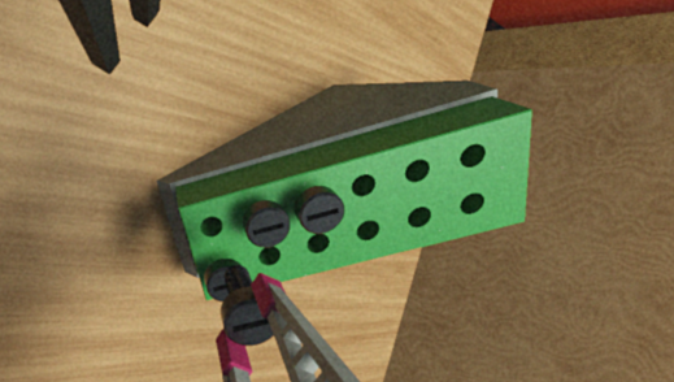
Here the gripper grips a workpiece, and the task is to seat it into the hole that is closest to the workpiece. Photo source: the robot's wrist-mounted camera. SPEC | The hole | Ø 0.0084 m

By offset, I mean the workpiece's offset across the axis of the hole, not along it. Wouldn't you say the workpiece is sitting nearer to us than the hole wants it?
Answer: No
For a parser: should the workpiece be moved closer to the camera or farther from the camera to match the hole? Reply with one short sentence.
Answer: It should be moved closer to the camera.
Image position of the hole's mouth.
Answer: (211, 226)
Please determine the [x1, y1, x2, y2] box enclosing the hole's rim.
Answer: [200, 216, 222, 237]
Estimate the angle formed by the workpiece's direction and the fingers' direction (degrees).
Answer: 0.0
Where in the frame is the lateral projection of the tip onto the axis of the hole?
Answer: (222, 269)
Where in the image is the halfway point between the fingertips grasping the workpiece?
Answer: (246, 311)
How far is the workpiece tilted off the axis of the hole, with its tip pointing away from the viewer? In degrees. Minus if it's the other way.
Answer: 1.3
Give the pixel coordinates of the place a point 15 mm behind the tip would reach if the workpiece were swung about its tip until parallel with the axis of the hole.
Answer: (244, 301)
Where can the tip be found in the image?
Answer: (236, 275)
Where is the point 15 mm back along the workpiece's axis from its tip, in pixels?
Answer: (244, 300)
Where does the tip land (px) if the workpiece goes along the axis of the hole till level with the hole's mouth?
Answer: (223, 231)
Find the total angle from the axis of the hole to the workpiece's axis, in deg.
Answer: 1.4
